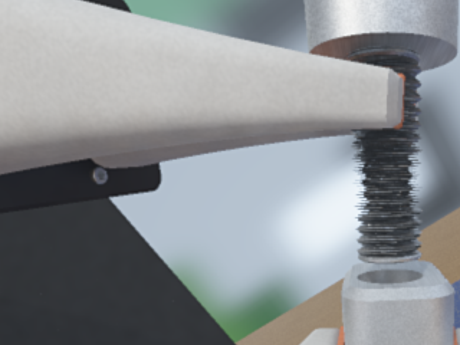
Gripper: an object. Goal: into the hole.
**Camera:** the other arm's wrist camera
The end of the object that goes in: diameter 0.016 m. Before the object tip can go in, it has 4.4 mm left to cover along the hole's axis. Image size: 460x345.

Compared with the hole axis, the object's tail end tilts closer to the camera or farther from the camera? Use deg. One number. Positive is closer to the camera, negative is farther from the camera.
0.0
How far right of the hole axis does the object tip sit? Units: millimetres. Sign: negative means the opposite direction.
0.0
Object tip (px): (389, 258)
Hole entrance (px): (390, 275)
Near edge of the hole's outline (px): (390, 283)
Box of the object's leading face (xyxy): [360, 253, 419, 263]
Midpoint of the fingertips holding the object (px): (409, 105)
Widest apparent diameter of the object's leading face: 60 px
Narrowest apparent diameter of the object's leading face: 10 px
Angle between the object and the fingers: 84.5°
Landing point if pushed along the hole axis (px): (390, 275)
